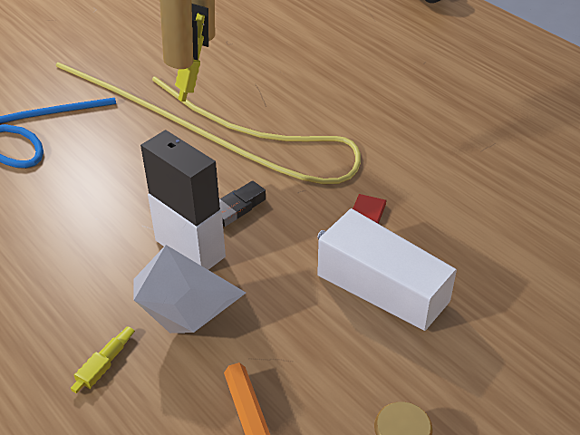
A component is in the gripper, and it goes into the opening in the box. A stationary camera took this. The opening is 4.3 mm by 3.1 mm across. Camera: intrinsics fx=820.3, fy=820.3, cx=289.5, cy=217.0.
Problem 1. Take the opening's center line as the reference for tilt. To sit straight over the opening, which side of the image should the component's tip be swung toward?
Right
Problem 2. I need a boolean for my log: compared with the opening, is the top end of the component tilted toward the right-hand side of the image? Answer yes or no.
yes
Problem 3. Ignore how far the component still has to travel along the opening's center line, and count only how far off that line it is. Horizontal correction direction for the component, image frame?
left
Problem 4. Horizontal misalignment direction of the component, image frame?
right
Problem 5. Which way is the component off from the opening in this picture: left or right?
right
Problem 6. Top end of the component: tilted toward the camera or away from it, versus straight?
Away
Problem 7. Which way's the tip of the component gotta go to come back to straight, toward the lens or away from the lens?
Away
